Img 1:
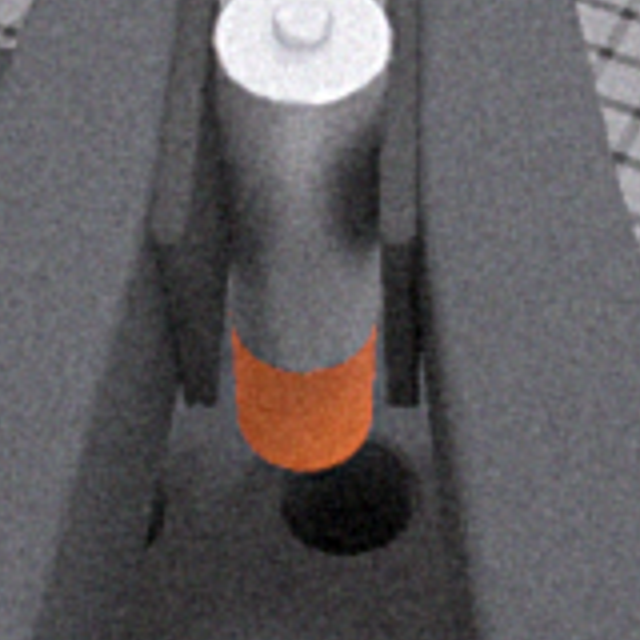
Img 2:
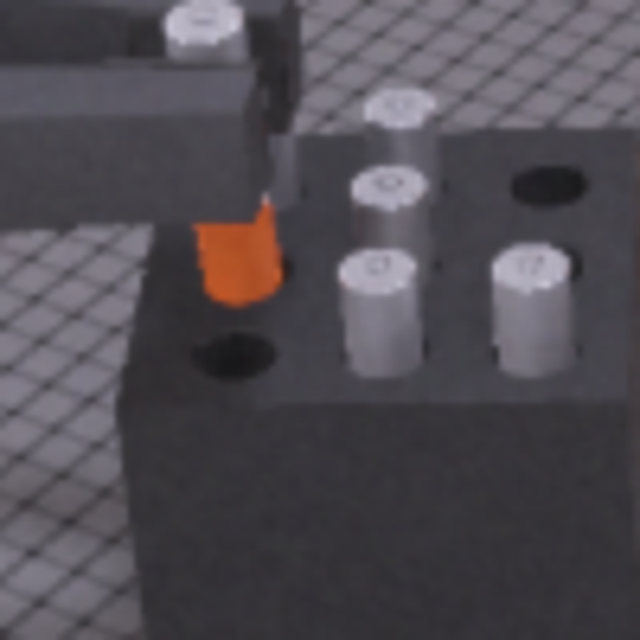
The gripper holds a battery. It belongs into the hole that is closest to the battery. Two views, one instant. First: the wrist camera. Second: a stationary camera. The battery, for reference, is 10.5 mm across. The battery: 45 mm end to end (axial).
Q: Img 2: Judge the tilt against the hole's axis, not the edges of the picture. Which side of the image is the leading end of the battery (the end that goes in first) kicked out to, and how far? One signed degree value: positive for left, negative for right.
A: -1.8°

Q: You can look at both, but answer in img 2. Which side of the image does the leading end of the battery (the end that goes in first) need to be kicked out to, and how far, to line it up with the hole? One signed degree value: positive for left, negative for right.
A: 1.8°

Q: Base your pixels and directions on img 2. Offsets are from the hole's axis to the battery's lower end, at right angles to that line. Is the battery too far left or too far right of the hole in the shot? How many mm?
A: Right, 2.1 mm

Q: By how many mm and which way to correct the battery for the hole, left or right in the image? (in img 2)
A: 2.1 mm left

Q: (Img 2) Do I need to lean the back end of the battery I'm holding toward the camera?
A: No.

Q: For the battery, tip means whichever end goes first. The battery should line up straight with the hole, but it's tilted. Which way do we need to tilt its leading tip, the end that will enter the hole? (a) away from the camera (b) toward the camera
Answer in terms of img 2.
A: b

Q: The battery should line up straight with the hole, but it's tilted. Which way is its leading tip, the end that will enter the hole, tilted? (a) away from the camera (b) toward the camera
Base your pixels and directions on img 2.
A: a

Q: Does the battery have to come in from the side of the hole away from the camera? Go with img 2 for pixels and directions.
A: Yes

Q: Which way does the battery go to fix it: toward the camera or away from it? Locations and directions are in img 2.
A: Toward the camera, 2.6 mm.

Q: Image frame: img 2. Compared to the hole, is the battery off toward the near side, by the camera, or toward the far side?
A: Toward the far side, 2.6 mm.
